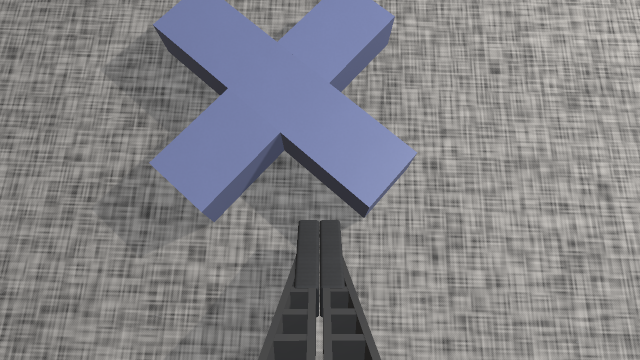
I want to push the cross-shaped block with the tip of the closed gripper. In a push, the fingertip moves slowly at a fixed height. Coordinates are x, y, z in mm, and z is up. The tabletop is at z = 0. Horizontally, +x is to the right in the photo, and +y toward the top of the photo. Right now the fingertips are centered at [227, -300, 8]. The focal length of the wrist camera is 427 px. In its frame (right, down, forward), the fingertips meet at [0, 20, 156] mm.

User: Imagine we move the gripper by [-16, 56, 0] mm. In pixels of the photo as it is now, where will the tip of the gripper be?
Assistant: [280, 96]

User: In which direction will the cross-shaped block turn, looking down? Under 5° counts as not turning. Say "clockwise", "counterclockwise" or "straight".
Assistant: straight
